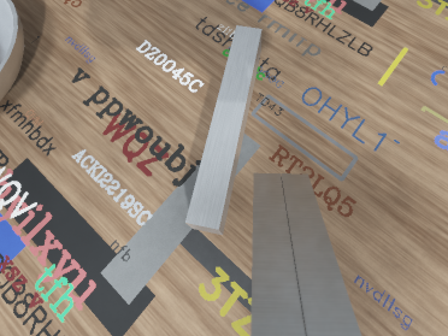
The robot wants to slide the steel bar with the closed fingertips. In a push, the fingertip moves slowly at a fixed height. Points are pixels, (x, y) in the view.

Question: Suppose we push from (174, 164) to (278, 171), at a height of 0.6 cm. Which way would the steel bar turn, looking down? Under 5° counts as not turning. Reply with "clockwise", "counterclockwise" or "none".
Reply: counterclockwise
